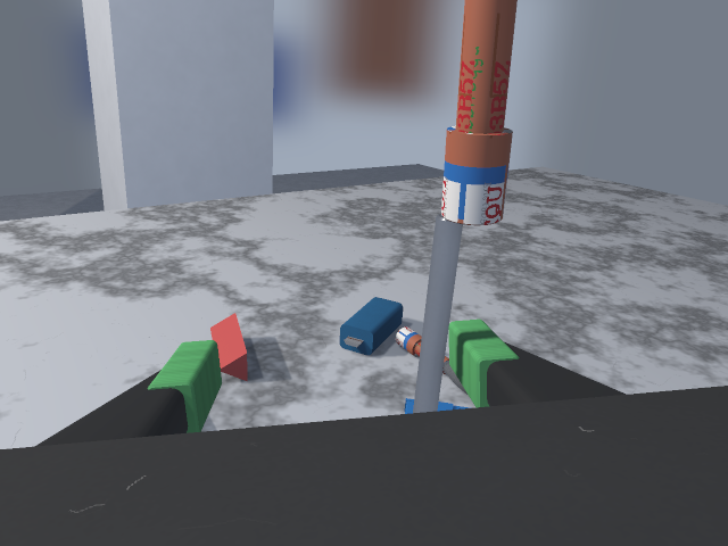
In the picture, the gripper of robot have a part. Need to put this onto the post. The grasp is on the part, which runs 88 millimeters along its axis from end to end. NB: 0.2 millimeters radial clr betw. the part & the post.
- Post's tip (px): [450, 216]

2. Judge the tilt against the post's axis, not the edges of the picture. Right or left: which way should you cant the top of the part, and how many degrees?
Right, 3.0 degrees

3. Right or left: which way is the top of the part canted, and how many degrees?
Left, 3.0 degrees

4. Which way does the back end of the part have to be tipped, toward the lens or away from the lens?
Away from the lens

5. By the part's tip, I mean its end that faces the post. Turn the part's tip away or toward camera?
toward
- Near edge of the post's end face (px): [449, 219]
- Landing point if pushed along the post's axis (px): [471, 219]
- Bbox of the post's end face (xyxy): [438, 213, 461, 219]
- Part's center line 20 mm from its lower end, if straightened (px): [485, 119]
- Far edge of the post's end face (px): [450, 213]

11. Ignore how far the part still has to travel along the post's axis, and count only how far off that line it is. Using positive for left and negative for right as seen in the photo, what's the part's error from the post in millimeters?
-4.6 mm
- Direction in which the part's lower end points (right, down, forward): [0.00, 0.92, 0.40]
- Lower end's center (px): [471, 216]
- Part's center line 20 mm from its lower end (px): [480, 119]
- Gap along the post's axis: 0.6 mm
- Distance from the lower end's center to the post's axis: 4.6 mm
